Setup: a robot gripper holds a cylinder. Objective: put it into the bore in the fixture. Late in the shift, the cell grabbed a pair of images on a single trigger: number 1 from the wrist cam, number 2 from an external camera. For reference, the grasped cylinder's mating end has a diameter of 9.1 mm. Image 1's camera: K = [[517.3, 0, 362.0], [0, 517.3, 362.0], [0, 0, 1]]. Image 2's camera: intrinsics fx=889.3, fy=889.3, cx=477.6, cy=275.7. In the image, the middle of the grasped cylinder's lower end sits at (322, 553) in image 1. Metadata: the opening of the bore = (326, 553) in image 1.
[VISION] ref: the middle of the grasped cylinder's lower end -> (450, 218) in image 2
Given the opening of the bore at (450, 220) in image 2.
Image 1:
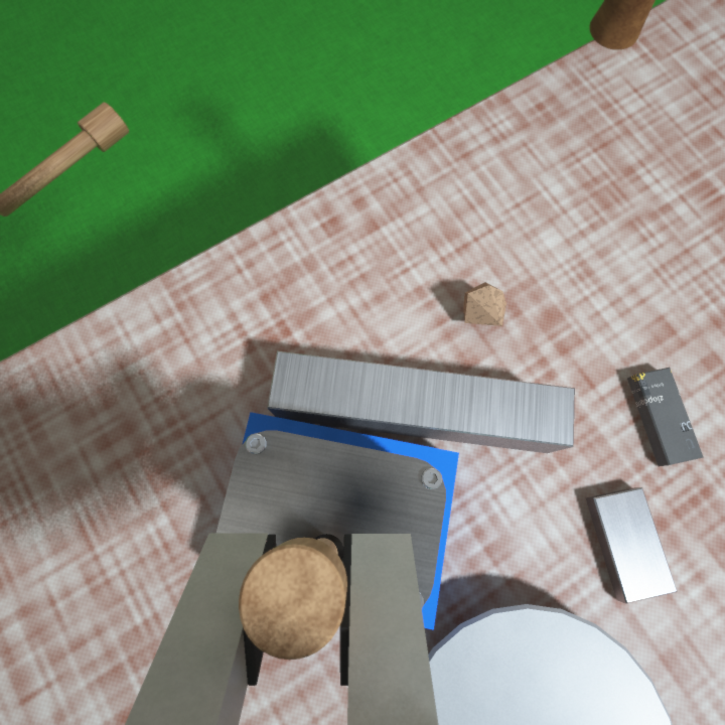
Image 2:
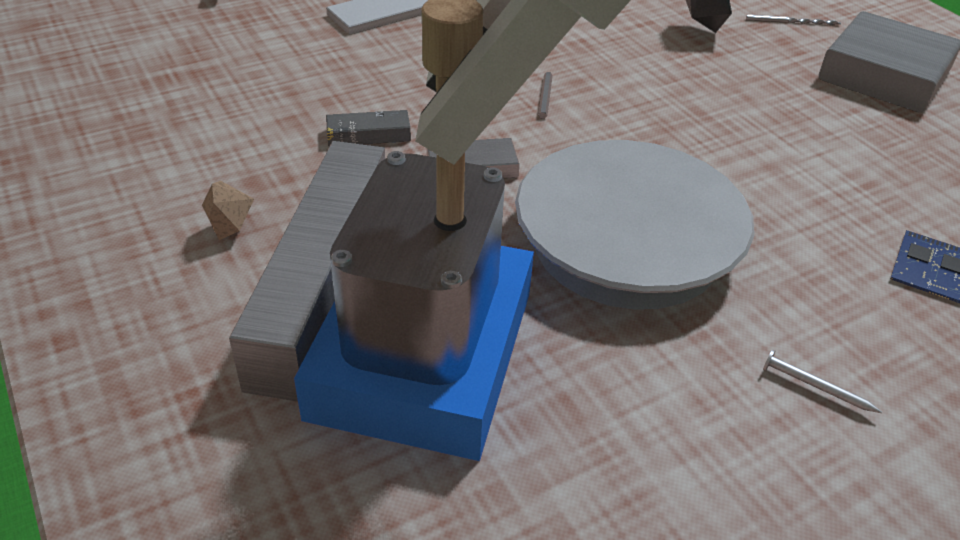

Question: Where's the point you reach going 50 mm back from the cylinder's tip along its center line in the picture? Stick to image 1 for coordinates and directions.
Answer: (306, 578)
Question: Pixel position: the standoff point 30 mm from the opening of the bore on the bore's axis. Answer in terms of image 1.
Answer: (318, 565)
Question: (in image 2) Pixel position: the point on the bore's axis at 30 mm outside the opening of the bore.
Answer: (451, 146)
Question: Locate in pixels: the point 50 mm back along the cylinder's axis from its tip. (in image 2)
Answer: (451, 87)
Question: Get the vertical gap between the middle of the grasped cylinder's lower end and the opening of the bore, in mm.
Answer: 1.5 mm
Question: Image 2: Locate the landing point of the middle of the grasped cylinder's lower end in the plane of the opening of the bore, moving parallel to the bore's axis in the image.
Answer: (449, 222)
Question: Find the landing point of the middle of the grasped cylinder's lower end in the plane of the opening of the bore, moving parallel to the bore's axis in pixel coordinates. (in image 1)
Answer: (323, 553)
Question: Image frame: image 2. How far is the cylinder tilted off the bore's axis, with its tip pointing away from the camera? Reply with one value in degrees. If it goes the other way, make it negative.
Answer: 0.0
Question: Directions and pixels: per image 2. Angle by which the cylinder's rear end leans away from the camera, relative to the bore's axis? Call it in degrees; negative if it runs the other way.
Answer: 0.0
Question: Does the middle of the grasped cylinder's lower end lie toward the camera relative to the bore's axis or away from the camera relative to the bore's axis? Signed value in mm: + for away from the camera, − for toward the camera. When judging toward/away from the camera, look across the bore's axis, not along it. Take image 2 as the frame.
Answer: -0.9
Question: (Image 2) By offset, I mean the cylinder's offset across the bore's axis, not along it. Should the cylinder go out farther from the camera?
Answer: Yes
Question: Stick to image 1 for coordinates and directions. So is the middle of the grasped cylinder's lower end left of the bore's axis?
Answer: yes
